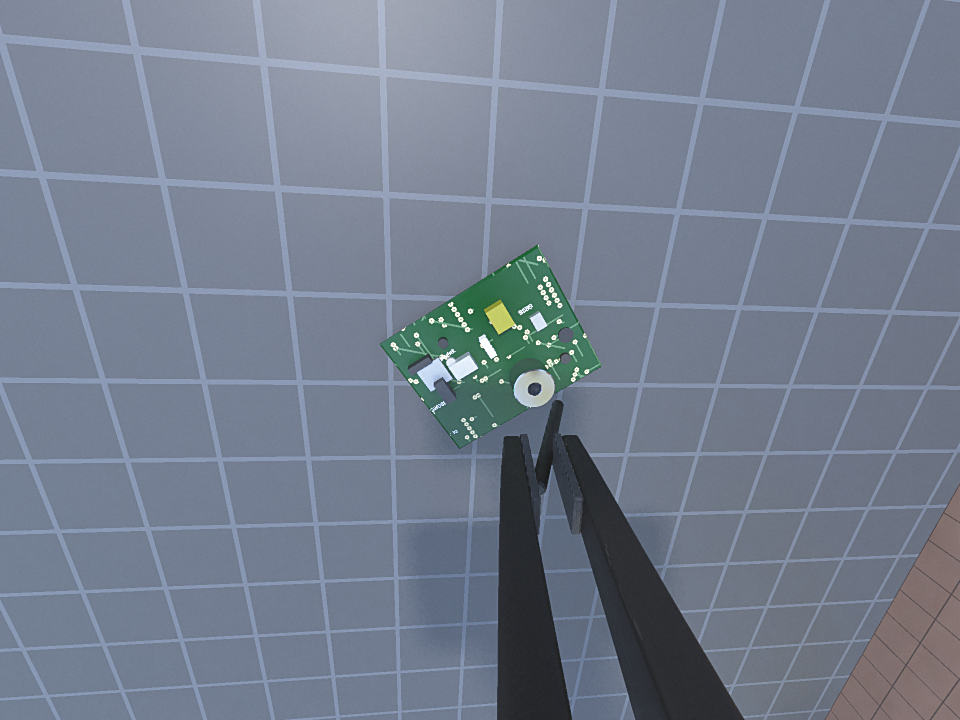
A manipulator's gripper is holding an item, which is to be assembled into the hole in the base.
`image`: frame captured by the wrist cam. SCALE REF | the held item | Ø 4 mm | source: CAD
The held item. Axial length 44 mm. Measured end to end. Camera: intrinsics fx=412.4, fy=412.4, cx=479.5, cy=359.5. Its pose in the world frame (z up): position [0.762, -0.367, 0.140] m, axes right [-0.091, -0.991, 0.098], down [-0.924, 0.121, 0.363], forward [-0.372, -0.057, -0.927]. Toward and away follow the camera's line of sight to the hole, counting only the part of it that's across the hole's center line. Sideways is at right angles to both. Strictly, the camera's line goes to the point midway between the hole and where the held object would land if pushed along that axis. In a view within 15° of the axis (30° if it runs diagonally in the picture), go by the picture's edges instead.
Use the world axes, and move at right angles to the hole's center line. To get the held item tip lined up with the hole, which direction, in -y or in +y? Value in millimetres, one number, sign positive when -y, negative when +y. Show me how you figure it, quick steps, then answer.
Move right ≈ -4.5 mm, along [0.40, -0.92, 0.00]
Move away from the camera ≈ -1.0 mm, along [-0.92, -0.40, 0.00]
y: -4.5 × -0.92 + -1.0 × -0.4 = 4.5 mm
Final answer: -4.5
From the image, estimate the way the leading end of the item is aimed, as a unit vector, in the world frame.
[0.00, -0.37, -0.93]
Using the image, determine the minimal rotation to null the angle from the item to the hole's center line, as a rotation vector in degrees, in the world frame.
[22, 0, 0]
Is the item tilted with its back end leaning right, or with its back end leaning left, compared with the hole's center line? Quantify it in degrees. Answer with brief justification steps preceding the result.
Leading end at (557, 404)
30 mm back along its center line: (545, 456)
If it were straight, that would be at (588, 455)
The difference has a component of 37.8 px left
At about 3.7 px/mm, that's 37.8 / 3.7 = 10.2 mm
Its back end leans asin(10.2 / 30) = 20° that way, so its leading end points right
Final answer: left, 20°
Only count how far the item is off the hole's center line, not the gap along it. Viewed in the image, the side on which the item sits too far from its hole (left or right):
Right
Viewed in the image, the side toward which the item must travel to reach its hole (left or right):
Left
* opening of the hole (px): (534, 389)
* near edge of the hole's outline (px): (531, 383)
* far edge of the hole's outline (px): (537, 394)
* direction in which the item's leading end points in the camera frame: [0.28, -0.38, 0.88]
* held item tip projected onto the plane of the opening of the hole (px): (546, 385)
